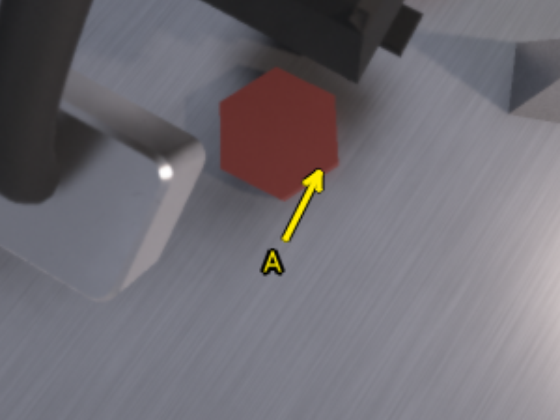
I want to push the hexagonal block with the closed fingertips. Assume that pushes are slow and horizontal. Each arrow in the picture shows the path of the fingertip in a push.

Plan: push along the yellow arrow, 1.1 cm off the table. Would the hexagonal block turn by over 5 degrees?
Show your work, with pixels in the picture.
The push goes from (285, 238) to (319, 172).
In the picture, it goes mostly up.
The center of mass is at (280, 134).
The push's line passes right of the center of mass.
Pushing up, right of the center of mass, turns it counterclockwise.
Answer: Yes
